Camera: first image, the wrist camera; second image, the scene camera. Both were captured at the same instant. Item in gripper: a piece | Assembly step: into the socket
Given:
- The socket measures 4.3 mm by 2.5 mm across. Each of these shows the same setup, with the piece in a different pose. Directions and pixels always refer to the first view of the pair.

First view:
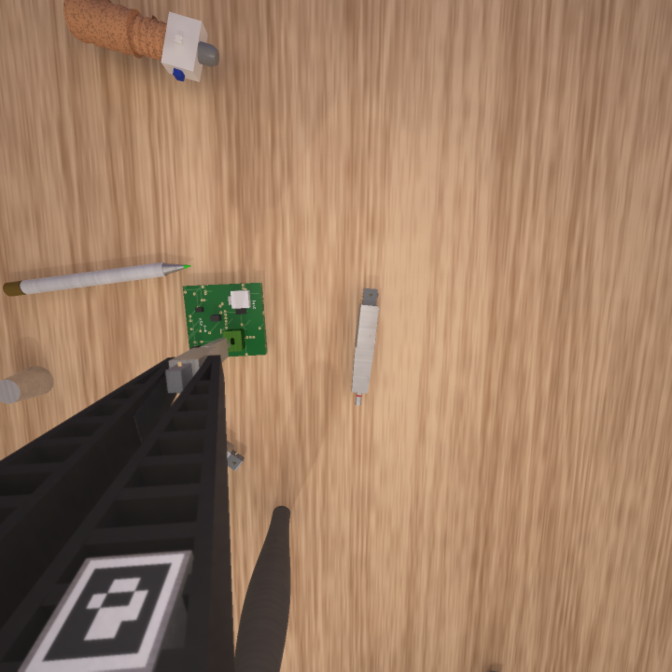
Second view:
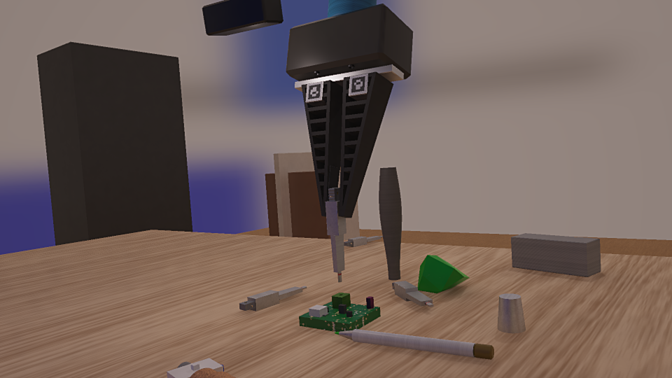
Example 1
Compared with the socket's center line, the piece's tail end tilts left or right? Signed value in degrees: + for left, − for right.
0
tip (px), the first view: (228, 344)
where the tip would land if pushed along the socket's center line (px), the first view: (232, 341)

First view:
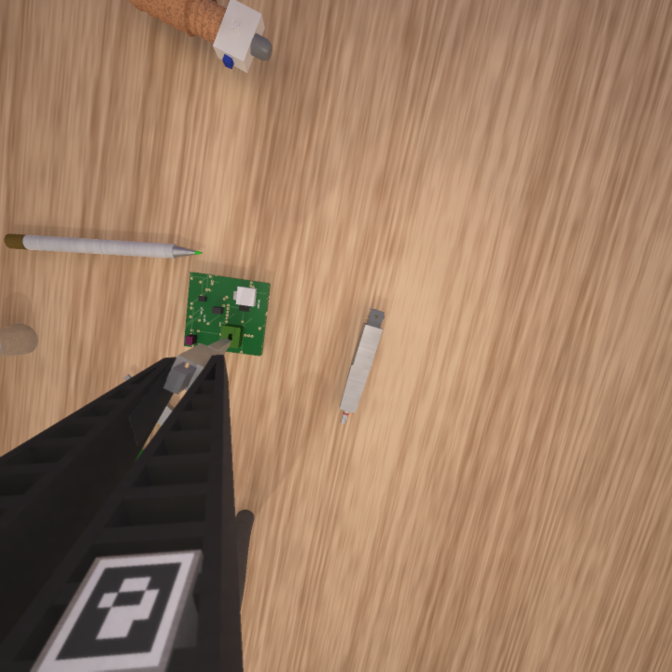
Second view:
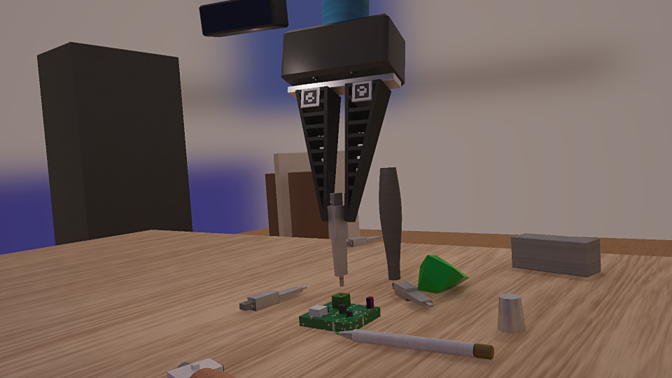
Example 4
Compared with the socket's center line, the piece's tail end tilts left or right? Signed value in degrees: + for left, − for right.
0
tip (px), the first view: (227, 344)
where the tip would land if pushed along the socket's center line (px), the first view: (230, 342)

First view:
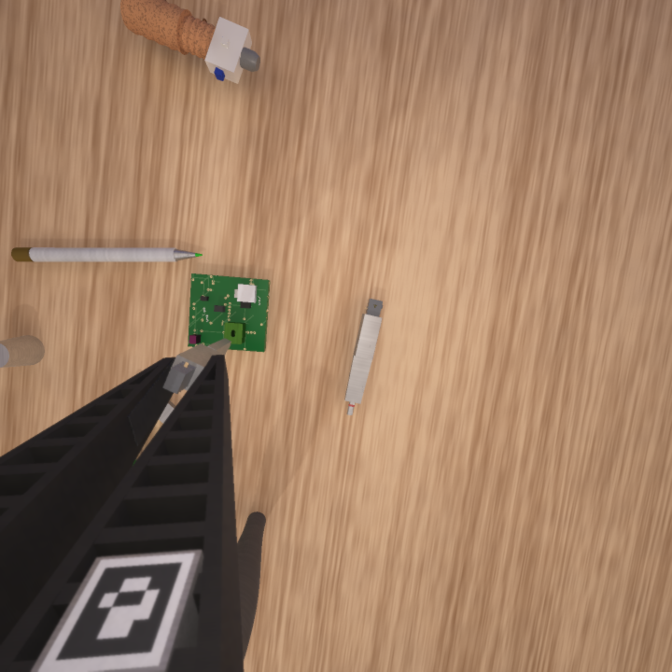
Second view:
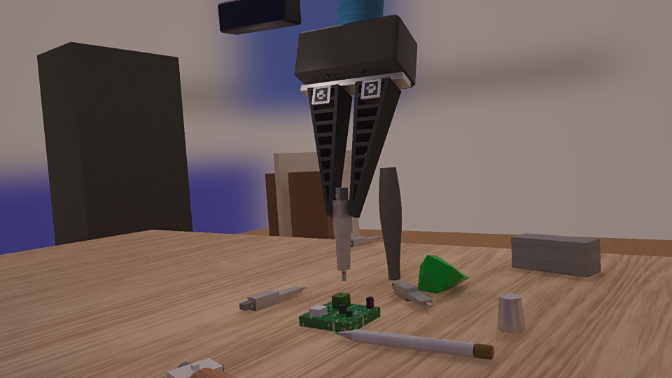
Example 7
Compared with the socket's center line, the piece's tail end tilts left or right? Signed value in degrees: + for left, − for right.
1
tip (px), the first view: (228, 345)
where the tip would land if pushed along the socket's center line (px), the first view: (232, 343)
